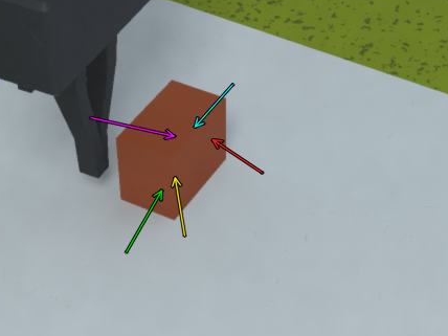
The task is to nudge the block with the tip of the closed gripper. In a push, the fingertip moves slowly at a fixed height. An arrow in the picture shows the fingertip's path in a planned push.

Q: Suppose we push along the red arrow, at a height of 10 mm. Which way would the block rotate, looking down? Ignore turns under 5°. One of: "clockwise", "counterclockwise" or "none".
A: counterclockwise
